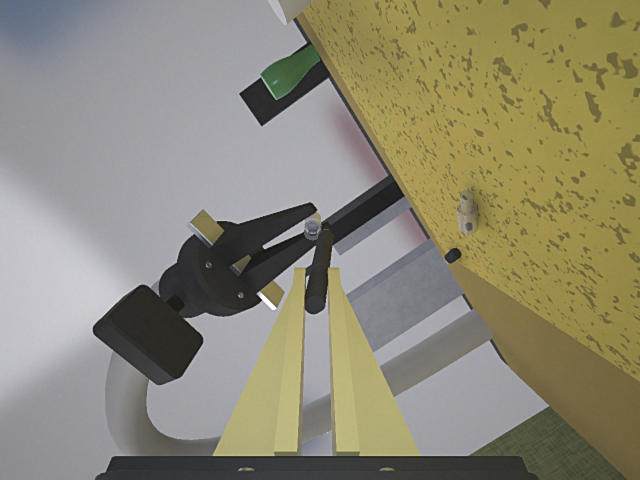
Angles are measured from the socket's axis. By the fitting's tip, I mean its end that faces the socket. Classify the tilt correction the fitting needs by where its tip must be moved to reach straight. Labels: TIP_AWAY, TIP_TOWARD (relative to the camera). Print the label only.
TIP_TOWARD

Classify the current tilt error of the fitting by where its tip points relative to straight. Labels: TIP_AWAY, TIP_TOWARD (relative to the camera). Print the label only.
TIP_AWAY

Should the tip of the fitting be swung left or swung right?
It should be swung left.

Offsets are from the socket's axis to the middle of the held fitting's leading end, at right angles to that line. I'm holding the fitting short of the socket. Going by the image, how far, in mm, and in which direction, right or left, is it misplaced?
8.5 mm, right

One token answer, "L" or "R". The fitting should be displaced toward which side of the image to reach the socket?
L
